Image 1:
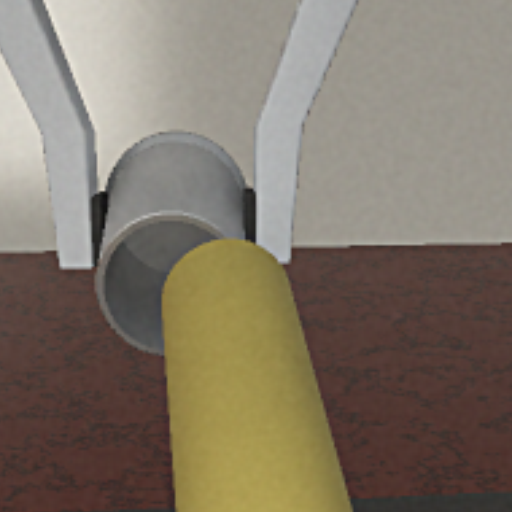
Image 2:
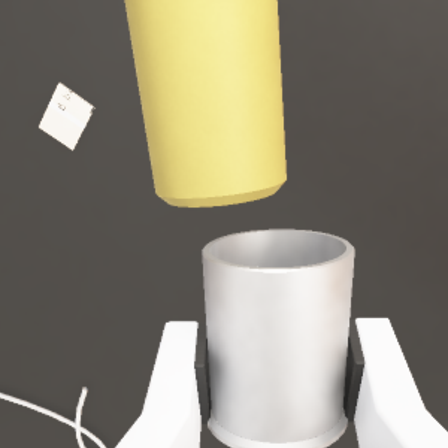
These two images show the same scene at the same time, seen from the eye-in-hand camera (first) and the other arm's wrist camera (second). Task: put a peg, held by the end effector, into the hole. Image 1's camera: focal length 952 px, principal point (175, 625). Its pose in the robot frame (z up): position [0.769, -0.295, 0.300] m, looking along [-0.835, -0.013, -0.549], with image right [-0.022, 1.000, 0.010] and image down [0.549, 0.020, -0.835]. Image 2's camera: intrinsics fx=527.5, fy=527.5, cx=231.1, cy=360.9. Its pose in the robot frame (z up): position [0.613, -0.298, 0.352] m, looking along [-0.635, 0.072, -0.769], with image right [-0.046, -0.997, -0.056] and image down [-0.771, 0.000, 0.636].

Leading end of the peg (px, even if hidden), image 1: (225, 298)
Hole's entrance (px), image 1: (171, 289)
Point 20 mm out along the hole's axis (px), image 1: (169, 335)
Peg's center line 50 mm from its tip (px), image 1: (250, 441)
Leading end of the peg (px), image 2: (222, 195)
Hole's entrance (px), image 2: (277, 247)
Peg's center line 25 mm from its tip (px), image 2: (206, 50)
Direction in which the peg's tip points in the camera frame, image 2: [0.10, 0.89, 0.45]
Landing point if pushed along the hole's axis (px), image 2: (224, 253)
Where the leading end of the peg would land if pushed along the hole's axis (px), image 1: (224, 271)
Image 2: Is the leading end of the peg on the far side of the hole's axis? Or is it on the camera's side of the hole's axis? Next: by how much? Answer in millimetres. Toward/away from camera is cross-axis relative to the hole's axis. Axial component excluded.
Camera's side, 3.6 mm
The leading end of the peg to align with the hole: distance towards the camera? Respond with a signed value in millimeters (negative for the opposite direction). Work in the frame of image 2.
-3.6
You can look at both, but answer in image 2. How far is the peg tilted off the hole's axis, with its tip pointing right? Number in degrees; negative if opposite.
4
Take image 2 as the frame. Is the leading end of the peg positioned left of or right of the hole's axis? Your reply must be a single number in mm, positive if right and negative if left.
-11.3
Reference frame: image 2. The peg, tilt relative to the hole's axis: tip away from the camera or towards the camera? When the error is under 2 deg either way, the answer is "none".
none
